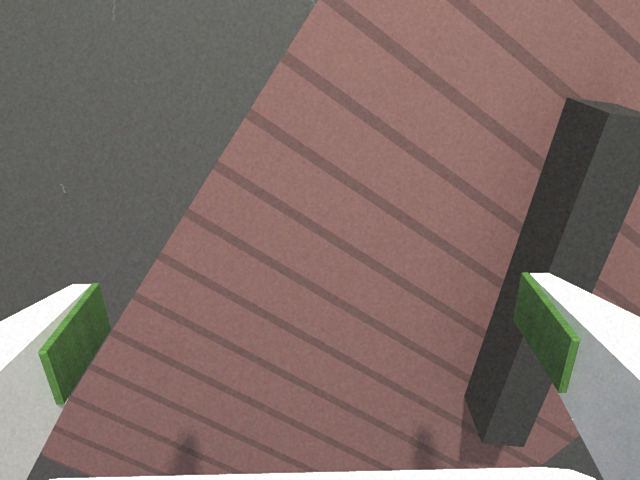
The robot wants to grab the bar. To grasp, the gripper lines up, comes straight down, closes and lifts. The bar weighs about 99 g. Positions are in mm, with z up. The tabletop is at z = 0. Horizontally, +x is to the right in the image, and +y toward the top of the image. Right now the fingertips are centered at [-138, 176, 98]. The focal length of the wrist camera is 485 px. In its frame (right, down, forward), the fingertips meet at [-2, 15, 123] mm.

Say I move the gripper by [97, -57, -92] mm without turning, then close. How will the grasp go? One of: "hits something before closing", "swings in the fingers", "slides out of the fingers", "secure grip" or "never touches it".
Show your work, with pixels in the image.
Open fingertips: [407, 296] and [625, 291]
Their height above the table: 5 mm
Way in: clear.
The fingers overlap it by 26 mm from their tips.
Width at the pads: 23 mm
Once gripped, the pads press on it about 5° from head-on.
Weight: about 99 g
Center of mass: [543, 289], 9 mm horizontally from the middle of where it's gripped
The pads can hold that.
Answer: secure grip

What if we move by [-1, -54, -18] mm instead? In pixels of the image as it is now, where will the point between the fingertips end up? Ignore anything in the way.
[309, 406]

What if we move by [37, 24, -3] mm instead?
[465, 207]

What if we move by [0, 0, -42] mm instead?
[312, 231]

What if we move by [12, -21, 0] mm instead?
[355, 366]

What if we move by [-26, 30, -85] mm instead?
[245, 112]

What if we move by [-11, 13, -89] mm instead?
[285, 152]

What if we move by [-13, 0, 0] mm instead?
[259, 301]

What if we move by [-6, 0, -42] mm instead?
[293, 230]
